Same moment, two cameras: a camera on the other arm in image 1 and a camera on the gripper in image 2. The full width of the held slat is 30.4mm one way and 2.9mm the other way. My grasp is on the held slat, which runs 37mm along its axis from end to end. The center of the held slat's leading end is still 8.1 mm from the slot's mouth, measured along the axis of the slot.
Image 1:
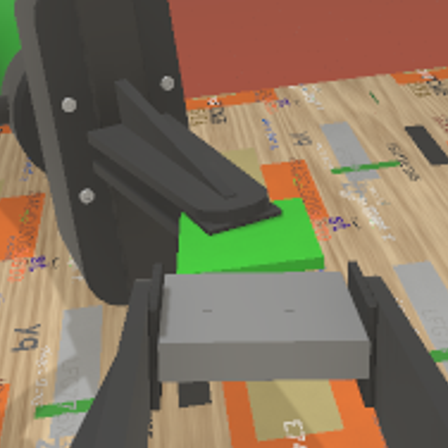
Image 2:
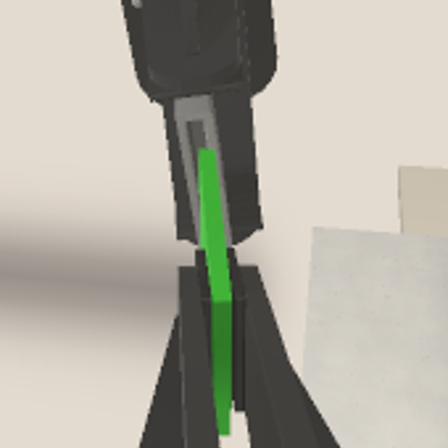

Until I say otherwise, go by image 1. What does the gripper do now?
Roll the held slat 7° counterclockwise, as seen from its rear end. Then slide it straight in.
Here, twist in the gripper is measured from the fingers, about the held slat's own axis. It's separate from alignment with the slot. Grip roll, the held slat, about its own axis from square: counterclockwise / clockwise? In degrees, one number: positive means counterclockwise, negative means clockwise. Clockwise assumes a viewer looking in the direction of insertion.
1
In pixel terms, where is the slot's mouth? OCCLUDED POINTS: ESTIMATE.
(253, 289)
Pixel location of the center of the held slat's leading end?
(250, 271)
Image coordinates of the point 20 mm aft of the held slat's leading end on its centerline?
(245, 235)
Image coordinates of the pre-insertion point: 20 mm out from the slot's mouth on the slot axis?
(247, 249)
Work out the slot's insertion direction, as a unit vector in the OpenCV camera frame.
[0.01, 0.18, -0.98]
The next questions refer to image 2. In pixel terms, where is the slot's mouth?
(205, 185)
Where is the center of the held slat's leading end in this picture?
(207, 212)
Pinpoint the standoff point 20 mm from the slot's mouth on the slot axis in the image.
(211, 256)
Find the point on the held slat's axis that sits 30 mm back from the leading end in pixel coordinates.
(218, 336)
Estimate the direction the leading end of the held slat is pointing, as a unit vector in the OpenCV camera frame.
[-0.02, -0.48, 0.88]
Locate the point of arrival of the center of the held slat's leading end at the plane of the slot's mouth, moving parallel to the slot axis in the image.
(205, 185)
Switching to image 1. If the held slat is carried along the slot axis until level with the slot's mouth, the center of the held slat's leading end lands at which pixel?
(253, 289)
